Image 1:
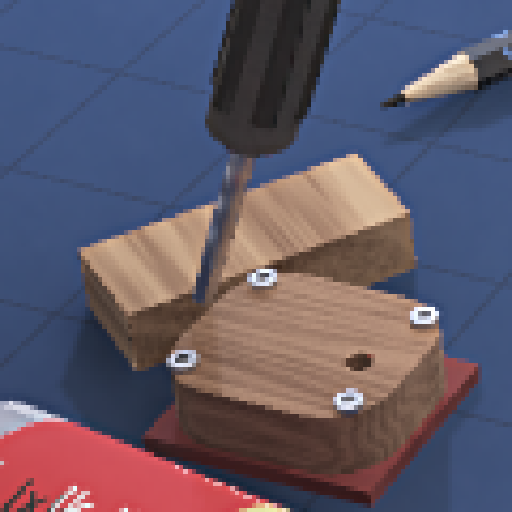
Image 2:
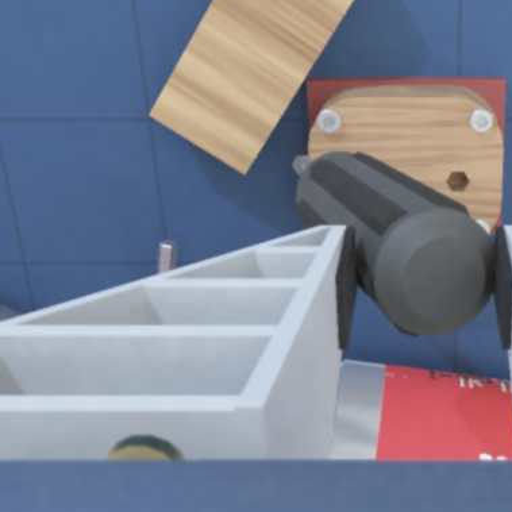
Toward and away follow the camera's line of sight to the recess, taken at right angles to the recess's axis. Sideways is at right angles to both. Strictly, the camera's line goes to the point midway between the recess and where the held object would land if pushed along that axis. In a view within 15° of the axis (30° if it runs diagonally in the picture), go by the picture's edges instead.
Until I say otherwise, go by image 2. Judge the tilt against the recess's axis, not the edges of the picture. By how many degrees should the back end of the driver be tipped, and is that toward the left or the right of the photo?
15.8°, toward the left.

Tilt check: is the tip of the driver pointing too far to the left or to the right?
left

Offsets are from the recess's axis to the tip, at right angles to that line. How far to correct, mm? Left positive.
-38 mm

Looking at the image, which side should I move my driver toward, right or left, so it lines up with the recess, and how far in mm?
Right, 38 mm

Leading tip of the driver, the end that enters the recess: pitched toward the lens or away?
Away
